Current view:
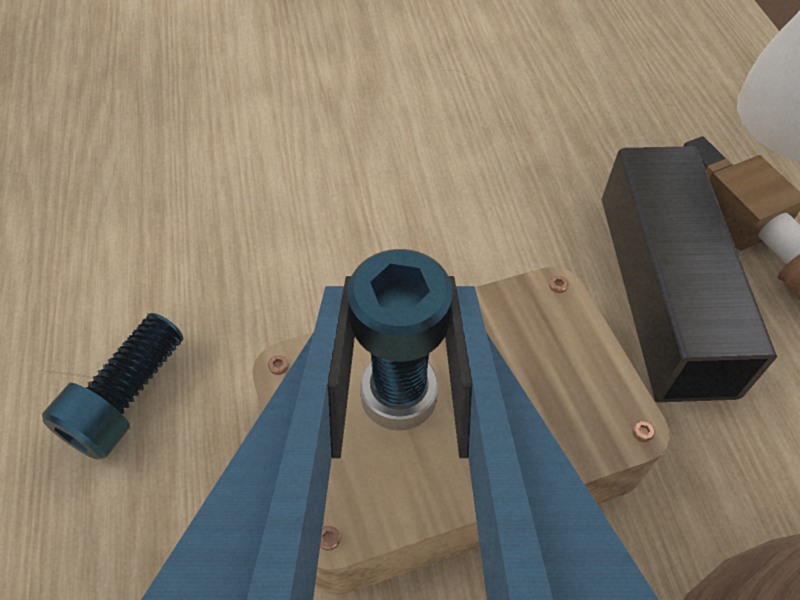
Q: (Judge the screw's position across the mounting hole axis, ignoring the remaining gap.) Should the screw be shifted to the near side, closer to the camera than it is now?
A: No
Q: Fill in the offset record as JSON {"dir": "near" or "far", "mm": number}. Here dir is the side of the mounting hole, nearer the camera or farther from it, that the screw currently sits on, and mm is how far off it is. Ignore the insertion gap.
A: {"dir": "near", "mm": 3}
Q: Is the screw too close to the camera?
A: Yes.
